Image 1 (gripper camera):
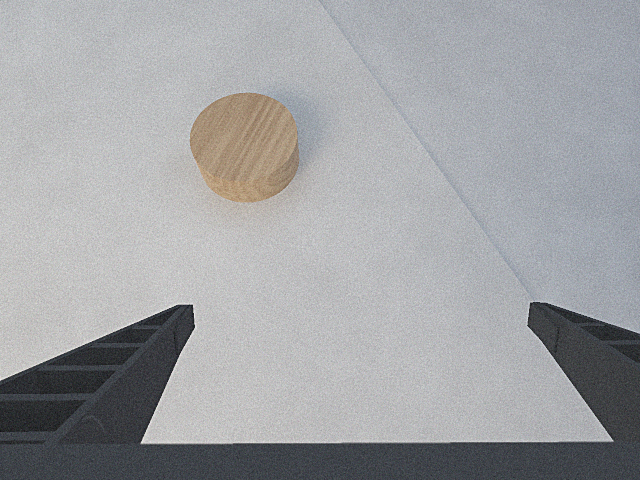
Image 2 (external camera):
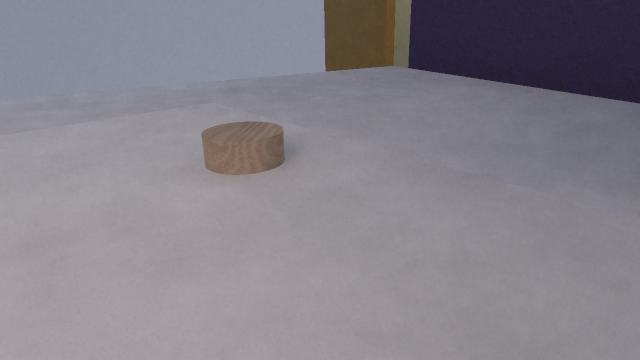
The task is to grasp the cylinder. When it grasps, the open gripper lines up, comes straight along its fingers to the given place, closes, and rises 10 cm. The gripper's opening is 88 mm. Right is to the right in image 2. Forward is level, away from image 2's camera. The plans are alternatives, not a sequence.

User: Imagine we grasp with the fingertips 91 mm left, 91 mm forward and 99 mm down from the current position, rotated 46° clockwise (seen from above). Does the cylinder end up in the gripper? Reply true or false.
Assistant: false

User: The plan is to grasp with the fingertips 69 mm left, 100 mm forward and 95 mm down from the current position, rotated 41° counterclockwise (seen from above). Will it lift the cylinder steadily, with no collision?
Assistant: No

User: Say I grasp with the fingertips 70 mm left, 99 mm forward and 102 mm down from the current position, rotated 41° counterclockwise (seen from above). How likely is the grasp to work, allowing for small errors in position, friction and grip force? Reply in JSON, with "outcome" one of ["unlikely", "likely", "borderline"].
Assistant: {"outcome": "borderline"}

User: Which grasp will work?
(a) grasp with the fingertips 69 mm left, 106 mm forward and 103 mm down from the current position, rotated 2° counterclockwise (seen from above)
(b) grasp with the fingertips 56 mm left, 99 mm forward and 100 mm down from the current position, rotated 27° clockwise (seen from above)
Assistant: (a)

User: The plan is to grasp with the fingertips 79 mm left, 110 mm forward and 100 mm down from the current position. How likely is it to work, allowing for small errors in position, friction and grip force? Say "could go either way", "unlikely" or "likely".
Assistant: likely

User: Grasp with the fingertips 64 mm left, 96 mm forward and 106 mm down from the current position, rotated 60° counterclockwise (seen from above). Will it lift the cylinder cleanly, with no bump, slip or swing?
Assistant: No.
